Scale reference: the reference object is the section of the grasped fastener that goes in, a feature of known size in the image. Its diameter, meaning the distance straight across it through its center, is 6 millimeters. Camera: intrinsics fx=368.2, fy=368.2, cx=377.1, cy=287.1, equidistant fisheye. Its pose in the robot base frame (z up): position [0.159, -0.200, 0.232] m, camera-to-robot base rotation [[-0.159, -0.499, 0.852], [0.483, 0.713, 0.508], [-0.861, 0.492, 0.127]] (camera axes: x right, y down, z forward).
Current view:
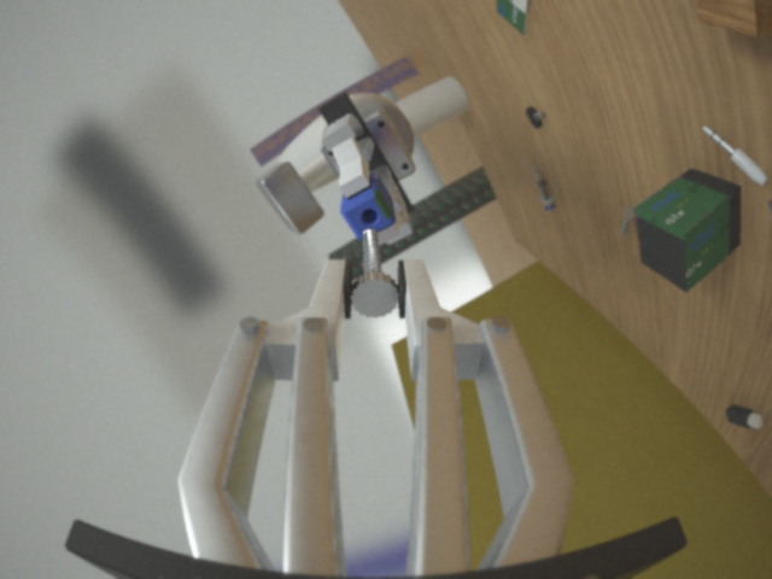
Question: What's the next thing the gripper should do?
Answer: It's lined up and straight, so guide it straight in.
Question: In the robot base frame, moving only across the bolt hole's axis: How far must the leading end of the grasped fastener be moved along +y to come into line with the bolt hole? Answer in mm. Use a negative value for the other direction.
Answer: 0.4
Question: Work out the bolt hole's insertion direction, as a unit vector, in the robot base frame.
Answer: [0.99, 0.00, -0.15]
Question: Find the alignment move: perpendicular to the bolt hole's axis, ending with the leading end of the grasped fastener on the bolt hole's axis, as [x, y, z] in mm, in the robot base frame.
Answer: [0.0, 0.4, 0.2]
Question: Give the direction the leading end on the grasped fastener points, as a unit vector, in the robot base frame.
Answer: [0.99, -0.03, -0.14]
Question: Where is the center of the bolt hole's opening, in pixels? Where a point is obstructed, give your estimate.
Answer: (369, 217)
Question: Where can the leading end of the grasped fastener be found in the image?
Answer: (370, 235)
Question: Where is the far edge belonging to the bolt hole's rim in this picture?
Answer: (370, 224)
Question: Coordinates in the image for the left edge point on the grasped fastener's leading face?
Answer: (362, 235)
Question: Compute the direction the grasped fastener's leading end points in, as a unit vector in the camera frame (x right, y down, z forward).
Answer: [-0.05, -0.58, 0.81]
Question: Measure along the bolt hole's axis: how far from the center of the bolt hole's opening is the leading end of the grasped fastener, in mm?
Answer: 18.4 mm
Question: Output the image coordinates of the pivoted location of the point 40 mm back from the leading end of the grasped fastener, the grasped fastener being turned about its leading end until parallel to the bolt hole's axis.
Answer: (371, 295)
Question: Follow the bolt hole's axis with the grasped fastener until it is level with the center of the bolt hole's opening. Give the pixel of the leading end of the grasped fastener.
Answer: (369, 216)
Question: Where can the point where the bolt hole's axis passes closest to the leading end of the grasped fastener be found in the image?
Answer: (370, 236)
